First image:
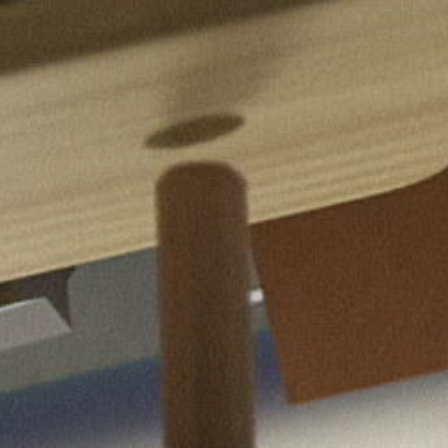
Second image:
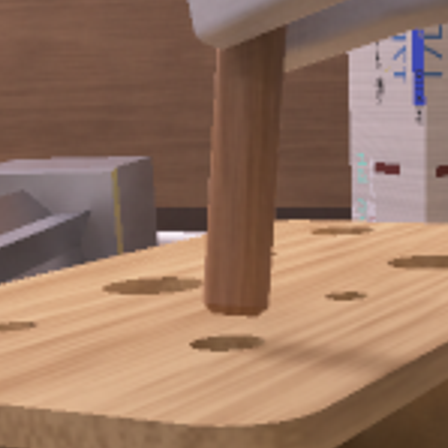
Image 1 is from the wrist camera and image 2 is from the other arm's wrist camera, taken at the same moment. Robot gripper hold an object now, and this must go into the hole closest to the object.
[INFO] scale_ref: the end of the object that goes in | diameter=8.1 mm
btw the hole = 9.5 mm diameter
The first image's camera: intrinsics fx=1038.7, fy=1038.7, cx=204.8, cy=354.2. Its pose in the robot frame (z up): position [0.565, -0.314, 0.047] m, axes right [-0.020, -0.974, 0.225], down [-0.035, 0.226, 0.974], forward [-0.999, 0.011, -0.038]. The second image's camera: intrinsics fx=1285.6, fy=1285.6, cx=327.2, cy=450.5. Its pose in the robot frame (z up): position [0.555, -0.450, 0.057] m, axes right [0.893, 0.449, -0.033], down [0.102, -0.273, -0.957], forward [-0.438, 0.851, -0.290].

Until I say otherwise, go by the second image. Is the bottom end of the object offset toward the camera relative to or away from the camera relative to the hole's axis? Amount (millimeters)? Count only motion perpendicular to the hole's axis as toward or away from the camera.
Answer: 0 mm

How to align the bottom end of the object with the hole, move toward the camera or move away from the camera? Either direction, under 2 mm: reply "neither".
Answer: neither
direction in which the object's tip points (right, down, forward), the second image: [-0.07, 0.99, 0.13]
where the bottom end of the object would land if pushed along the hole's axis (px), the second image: [236, 343]

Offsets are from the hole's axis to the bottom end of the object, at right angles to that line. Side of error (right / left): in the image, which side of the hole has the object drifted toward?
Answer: Right
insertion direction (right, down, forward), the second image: [0.03, 0.96, 0.29]
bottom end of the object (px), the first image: [200, 168]
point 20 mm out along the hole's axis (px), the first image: [245, 351]

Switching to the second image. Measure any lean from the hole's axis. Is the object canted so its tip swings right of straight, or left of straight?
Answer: Left
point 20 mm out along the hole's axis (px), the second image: [218, 178]
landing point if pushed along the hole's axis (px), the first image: [191, 130]
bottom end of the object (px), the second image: [235, 315]
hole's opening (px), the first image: [194, 132]

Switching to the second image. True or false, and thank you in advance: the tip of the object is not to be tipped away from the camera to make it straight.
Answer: False

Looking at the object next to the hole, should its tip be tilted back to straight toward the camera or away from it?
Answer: Its tip should be tilted back away from the camera.
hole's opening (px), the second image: [227, 342]
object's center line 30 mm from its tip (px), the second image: [250, 63]

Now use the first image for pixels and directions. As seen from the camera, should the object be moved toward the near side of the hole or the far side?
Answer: far

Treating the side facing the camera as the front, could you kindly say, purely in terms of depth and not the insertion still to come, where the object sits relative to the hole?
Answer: In front of it
